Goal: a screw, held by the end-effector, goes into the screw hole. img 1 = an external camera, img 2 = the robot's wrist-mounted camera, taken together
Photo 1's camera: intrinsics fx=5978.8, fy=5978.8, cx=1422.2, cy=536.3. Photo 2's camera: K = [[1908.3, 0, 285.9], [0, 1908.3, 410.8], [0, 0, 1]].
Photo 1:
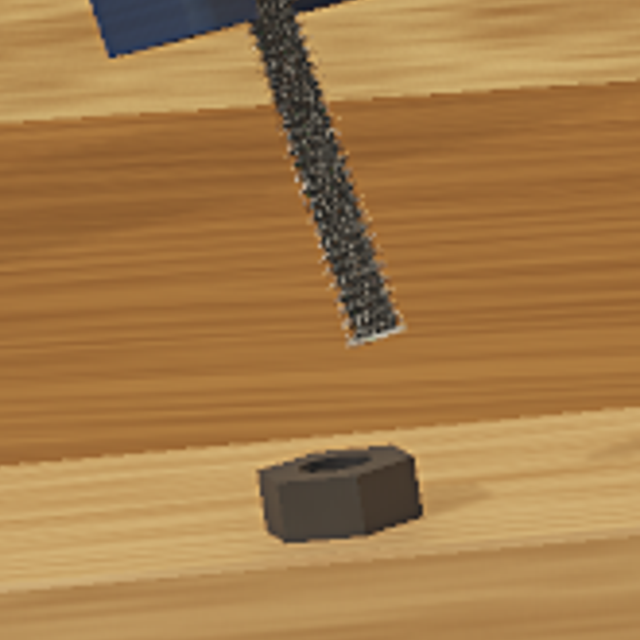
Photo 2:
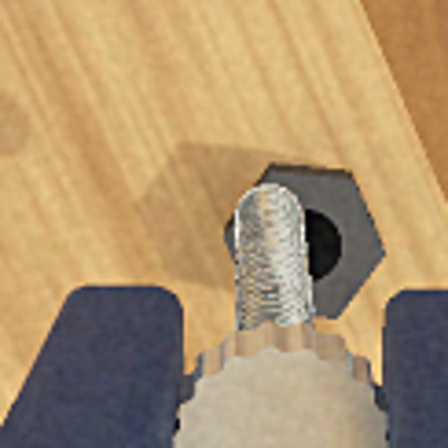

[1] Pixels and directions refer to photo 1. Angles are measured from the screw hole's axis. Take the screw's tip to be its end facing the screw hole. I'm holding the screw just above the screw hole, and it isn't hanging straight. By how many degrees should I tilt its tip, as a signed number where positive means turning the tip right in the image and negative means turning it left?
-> -10°

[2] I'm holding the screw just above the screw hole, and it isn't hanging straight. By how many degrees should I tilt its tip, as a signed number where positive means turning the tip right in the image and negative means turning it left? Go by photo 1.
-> -10°

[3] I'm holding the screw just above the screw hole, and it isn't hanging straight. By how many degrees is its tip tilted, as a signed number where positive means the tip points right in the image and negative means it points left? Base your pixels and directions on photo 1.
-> 10°

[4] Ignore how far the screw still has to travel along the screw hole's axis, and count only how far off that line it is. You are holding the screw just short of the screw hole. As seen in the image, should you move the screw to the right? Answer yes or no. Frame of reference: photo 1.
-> No

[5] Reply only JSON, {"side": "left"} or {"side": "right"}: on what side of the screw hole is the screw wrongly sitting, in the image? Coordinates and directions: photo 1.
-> {"side": "right"}

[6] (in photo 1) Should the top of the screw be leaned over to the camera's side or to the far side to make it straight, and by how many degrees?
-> To the camera's side, 7 degrees.

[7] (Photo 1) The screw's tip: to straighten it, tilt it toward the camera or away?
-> Away, by 7°.

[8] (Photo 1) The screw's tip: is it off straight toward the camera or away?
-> Toward, by 7°.
